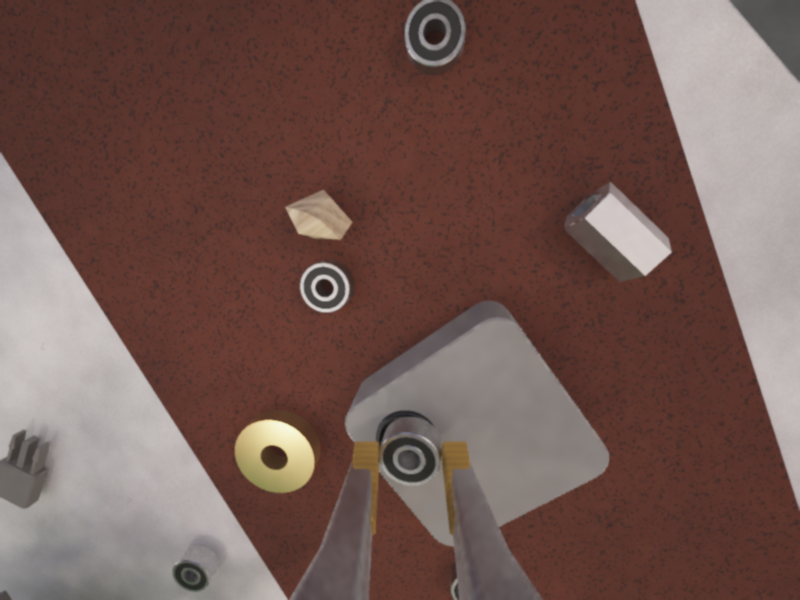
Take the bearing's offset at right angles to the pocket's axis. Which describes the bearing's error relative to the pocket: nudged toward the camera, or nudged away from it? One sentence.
It's nudged toward the camera.

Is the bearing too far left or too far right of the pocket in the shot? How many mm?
Right, 2.4 mm

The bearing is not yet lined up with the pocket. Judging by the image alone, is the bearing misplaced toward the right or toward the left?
Toward the right

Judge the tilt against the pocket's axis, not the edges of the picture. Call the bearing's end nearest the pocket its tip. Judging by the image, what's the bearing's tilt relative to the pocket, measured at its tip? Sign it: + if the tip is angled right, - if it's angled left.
3.0°
